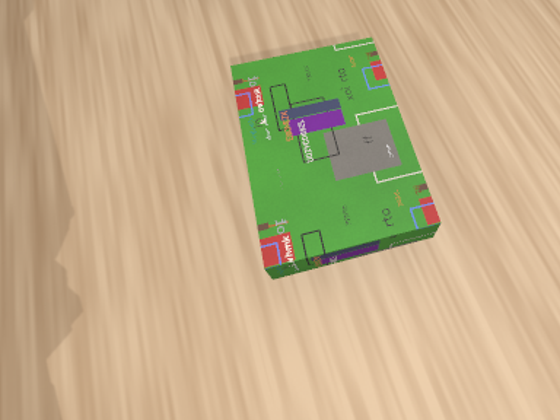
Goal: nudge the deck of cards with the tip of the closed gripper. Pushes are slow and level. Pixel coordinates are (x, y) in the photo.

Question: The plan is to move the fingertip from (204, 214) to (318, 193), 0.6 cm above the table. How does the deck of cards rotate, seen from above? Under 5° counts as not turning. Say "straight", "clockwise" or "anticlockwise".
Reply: anticlockwise
